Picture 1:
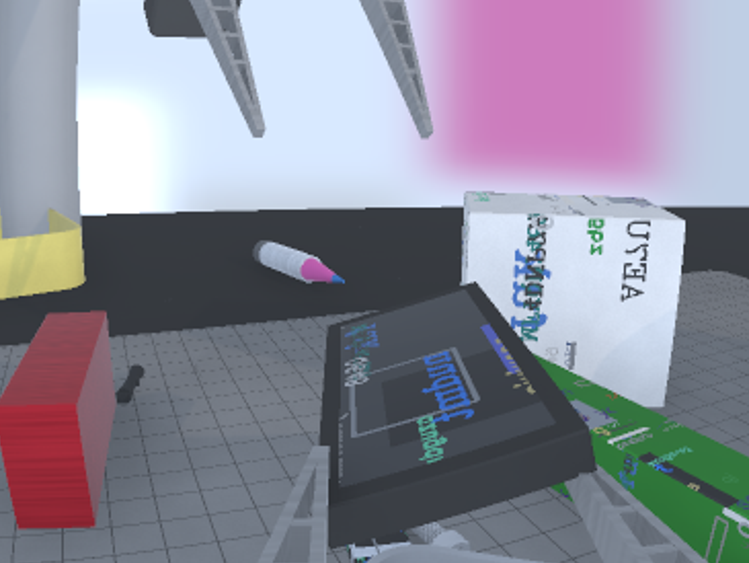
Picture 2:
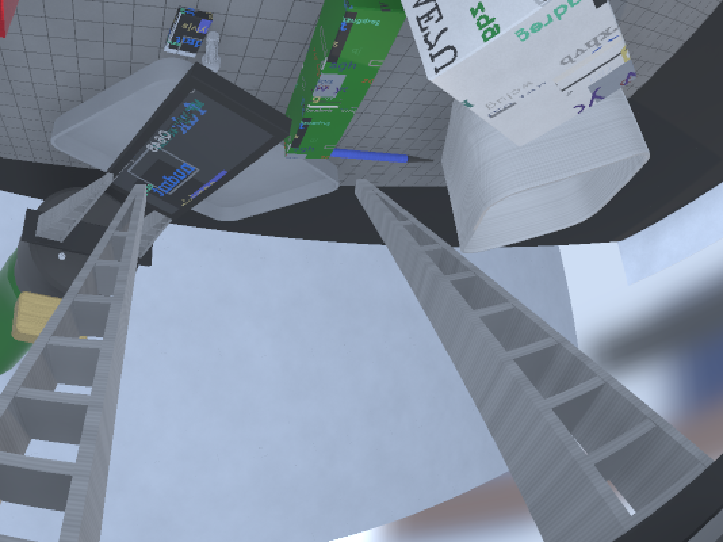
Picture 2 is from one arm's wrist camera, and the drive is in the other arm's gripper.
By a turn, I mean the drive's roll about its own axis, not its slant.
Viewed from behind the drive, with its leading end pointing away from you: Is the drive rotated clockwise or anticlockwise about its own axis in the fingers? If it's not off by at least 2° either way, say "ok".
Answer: Anticlockwise
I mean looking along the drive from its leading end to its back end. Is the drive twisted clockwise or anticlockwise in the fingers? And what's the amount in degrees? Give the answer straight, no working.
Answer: Clockwise, 17°
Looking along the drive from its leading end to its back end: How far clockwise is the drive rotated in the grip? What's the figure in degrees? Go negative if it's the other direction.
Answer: +17
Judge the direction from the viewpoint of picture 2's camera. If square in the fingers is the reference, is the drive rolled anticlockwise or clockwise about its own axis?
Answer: Clockwise
